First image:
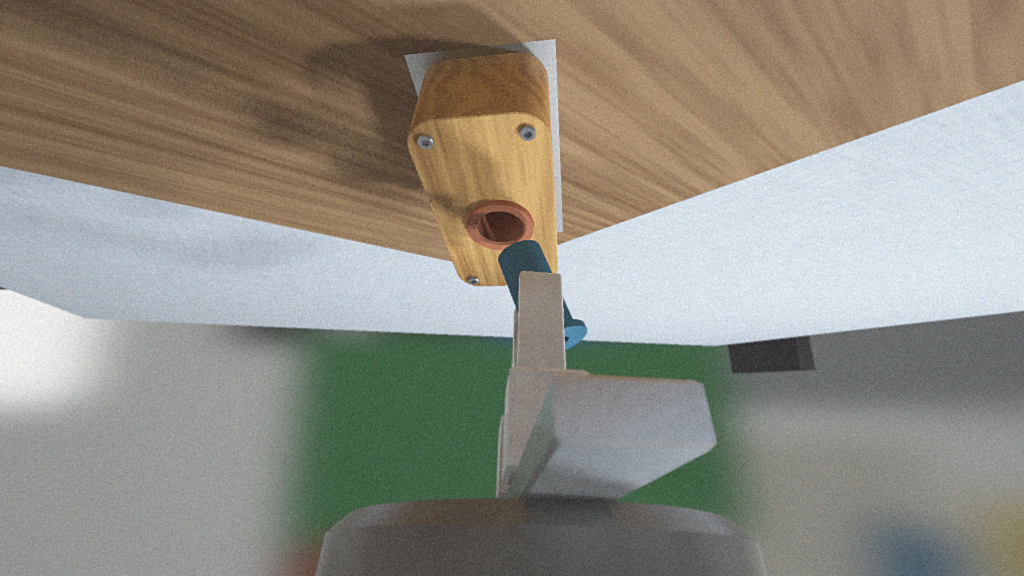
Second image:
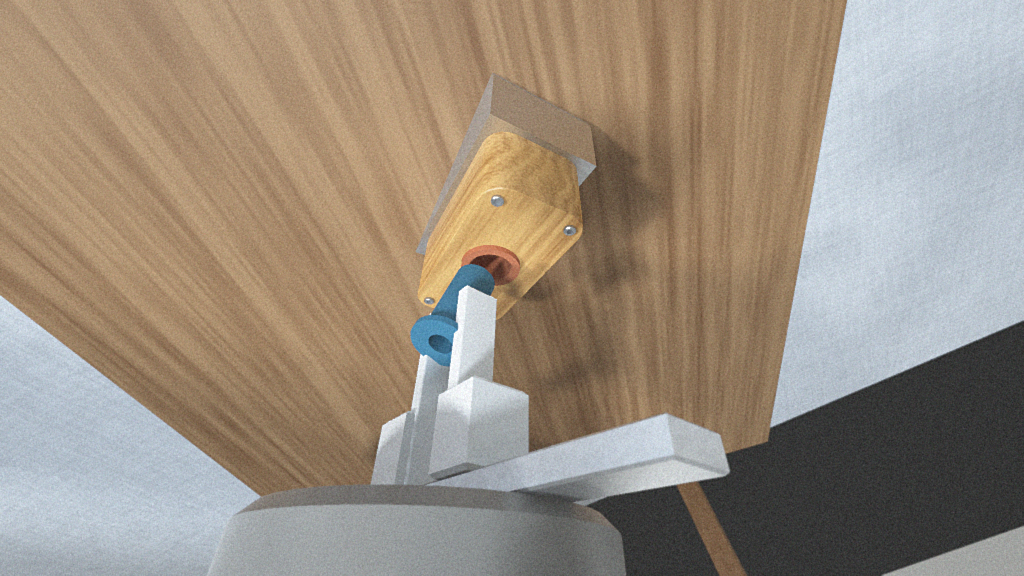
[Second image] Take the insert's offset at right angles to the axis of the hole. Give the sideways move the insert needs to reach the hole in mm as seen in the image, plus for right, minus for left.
+4.8 mm

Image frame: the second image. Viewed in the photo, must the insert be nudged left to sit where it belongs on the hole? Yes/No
No

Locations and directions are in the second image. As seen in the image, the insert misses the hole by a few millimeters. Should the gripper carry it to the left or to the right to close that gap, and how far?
To the right, 4.8 mm

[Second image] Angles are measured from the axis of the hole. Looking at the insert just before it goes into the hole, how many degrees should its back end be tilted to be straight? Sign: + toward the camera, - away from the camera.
-14°

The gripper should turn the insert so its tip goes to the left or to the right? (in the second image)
So the tip goes to the left.

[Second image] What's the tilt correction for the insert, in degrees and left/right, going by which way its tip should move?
15° left

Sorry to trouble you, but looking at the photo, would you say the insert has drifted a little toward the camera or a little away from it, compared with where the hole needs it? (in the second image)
toward

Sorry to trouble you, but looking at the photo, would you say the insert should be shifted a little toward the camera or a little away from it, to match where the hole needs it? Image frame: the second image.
away

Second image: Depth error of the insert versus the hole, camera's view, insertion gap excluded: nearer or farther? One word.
nearer
